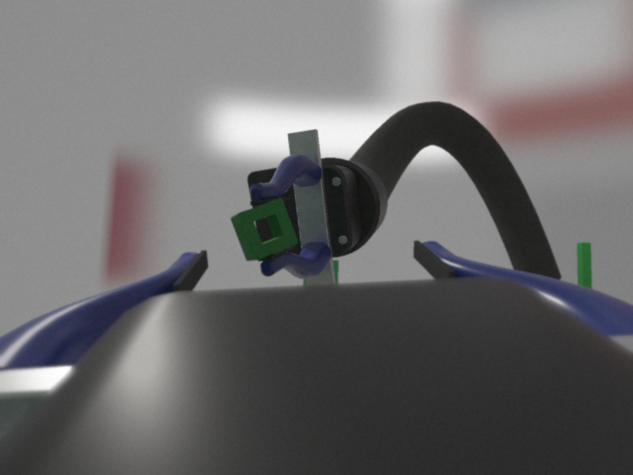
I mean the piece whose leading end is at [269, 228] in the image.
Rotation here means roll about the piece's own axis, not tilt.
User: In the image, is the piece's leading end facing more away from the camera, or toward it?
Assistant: toward
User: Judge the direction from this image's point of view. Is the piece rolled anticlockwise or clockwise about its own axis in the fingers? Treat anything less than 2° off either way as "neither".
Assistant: anticlockwise
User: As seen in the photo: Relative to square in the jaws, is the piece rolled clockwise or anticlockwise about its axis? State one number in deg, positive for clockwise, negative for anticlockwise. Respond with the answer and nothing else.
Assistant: -11
